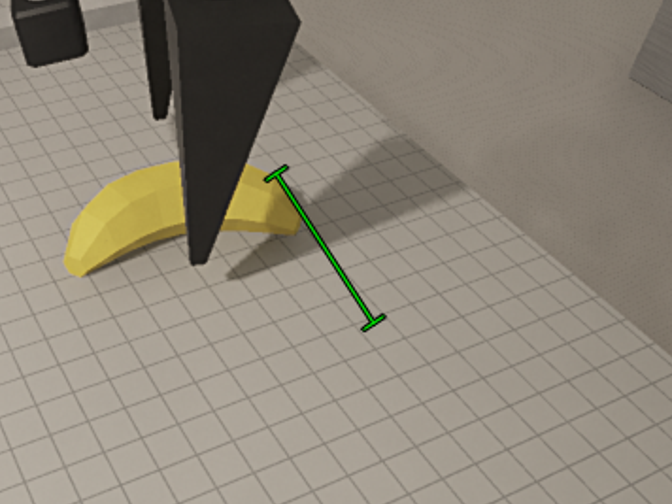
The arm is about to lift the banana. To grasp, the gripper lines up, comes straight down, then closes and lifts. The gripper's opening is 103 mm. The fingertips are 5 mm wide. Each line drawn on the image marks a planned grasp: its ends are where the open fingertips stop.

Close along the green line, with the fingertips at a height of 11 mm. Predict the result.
A finger catches its edge, and pushes it aside.
